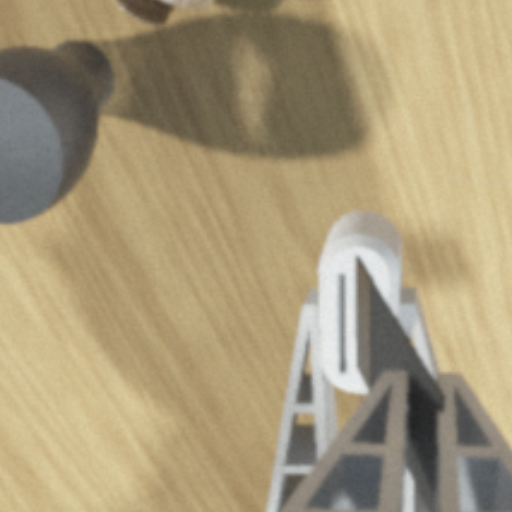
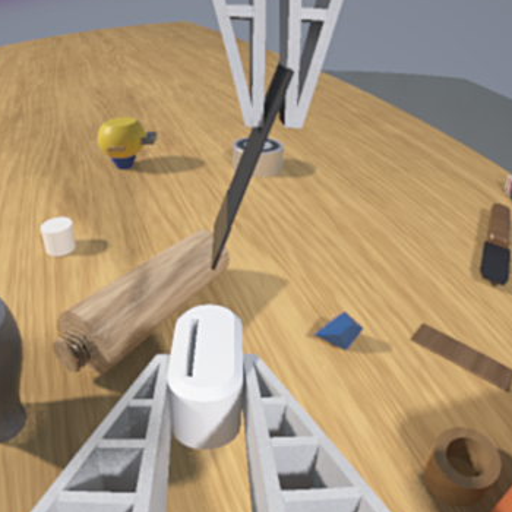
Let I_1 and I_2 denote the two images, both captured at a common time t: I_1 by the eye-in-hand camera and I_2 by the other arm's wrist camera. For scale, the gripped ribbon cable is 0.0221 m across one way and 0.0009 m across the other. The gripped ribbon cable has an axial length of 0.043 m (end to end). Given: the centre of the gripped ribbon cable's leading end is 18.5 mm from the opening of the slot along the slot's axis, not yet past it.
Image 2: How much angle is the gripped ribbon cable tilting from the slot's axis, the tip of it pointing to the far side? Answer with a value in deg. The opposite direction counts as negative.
4
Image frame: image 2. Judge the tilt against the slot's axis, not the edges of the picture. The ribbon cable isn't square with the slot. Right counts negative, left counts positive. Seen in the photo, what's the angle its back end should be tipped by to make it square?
19°
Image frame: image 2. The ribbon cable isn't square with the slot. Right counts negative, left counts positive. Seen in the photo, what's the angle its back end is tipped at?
-19°
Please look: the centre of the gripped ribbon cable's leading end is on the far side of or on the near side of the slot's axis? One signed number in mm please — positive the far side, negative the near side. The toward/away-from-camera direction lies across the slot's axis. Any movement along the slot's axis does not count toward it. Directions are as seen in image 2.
11.9
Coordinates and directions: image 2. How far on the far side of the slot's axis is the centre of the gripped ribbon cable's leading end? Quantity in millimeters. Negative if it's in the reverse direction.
11.9
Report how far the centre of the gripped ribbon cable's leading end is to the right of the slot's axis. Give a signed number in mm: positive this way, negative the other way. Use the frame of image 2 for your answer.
5.4
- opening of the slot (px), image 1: (342, 325)
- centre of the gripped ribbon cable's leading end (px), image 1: (357, 312)
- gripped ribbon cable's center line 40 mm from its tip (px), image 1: (432, 451)
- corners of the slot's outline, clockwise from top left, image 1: (337, 273), (345, 273), (346, 374), (338, 374)
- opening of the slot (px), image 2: (192, 343)
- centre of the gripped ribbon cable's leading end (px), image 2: (214, 245)
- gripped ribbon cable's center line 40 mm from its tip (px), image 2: (281, 78)
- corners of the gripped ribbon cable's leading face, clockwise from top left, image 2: (213, 225), (217, 226), (215, 270), (210, 269)
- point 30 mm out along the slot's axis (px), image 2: (187, 216)
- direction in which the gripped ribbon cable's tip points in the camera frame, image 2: [-0.32, 0.74, 0.59]
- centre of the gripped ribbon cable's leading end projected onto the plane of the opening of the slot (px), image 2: (214, 315)
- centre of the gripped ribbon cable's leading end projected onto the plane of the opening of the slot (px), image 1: (365, 270)
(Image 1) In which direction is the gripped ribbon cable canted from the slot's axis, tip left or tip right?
left
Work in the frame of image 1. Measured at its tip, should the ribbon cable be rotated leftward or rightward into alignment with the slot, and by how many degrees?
Rightward, 20°
